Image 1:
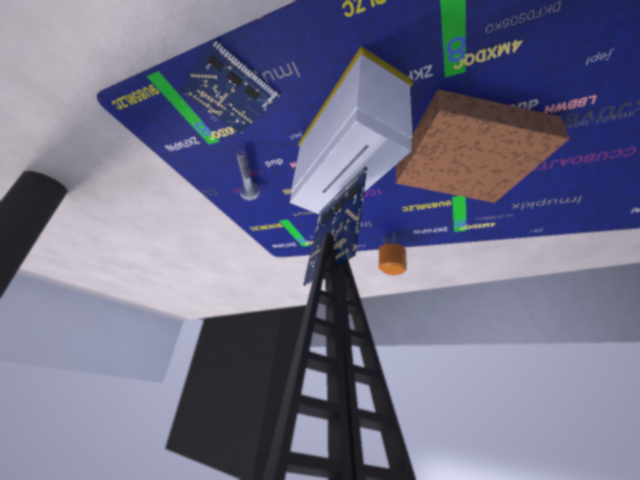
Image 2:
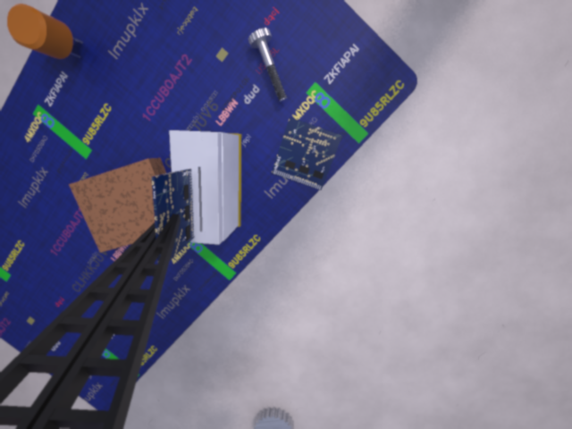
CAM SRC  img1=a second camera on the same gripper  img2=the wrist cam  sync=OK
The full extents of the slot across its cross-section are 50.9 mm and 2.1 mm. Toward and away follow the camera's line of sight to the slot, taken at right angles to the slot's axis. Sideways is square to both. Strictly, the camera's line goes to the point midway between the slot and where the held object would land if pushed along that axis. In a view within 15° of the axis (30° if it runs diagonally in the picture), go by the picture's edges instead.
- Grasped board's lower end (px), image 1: (340, 191)
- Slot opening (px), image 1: (343, 171)
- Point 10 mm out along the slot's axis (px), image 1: (341, 184)
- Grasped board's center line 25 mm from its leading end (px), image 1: (334, 226)
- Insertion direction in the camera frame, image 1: [0.12, -0.87, 0.48]
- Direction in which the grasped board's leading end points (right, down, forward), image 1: [0.18, -0.84, 0.51]
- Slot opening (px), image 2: (200, 200)
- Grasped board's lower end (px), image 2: (191, 204)
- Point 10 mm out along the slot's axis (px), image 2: (194, 202)
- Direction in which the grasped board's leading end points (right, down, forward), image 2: [0.02, -0.24, 0.97]
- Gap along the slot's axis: 15.0 mm
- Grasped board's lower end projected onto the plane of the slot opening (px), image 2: (200, 200)
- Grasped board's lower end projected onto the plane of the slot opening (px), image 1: (342, 171)
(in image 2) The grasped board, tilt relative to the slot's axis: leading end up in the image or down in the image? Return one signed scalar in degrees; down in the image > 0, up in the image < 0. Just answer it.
-2
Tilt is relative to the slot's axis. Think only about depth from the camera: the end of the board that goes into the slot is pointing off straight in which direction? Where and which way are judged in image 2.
Away from the camera
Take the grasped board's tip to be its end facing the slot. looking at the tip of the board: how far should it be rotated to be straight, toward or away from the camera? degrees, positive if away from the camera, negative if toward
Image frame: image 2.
-4°
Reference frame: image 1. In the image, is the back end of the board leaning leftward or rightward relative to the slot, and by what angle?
Leftward, 4°
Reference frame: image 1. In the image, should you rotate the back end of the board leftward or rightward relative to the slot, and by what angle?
Rightward, 4°
